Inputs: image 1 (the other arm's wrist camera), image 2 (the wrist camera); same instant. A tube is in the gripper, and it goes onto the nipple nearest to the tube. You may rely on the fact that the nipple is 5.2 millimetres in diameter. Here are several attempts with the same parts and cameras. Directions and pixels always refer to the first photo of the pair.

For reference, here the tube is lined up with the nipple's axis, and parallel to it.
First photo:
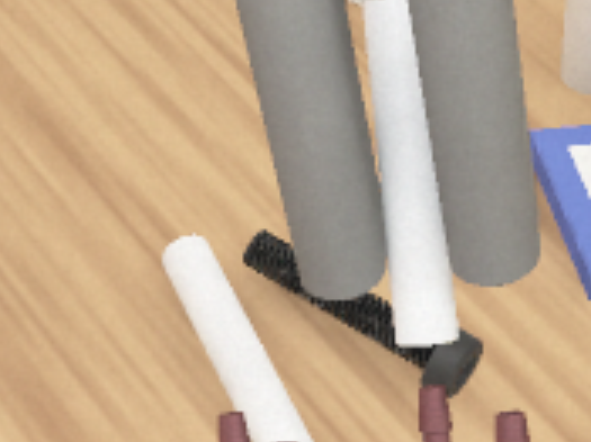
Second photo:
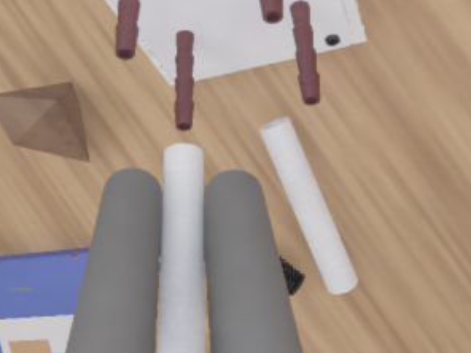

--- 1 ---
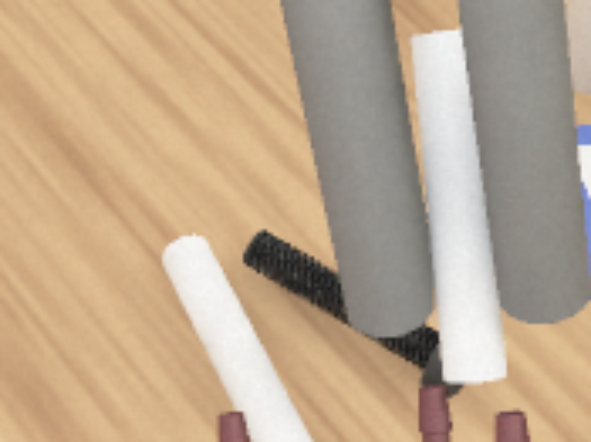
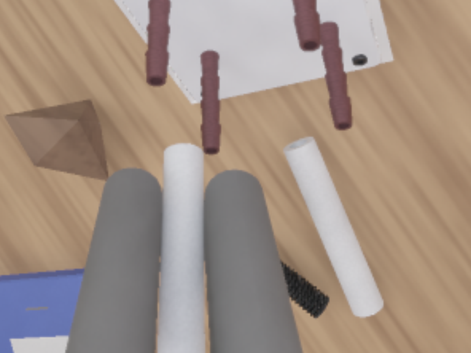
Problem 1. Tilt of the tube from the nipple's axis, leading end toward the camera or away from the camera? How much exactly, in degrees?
0 degrees
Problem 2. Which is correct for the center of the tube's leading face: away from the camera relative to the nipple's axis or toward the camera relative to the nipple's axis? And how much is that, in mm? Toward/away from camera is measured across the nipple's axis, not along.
1.2 mm toward
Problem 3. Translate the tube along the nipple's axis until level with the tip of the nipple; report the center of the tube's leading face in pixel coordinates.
(475, 384)
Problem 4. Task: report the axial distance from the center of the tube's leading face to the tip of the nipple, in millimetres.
0.9
